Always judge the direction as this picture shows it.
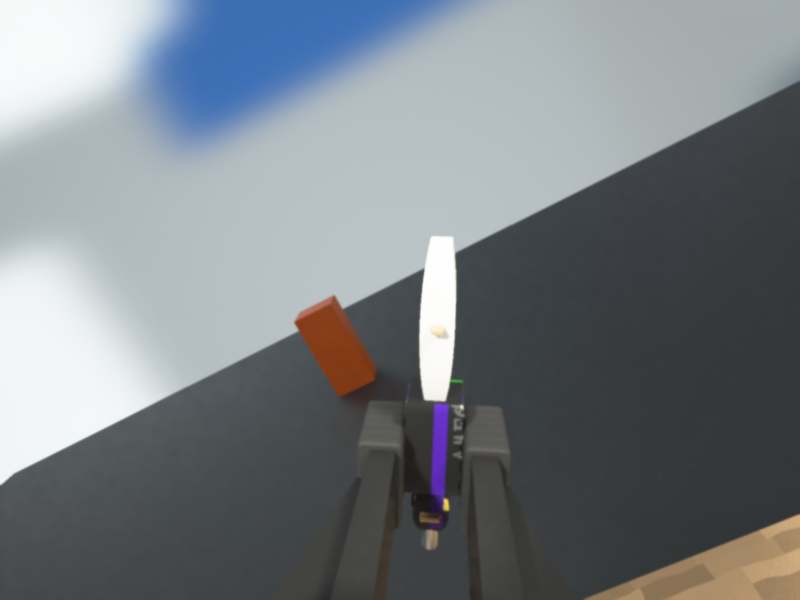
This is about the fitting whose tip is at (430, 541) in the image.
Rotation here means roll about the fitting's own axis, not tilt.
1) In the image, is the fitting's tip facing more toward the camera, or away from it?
away
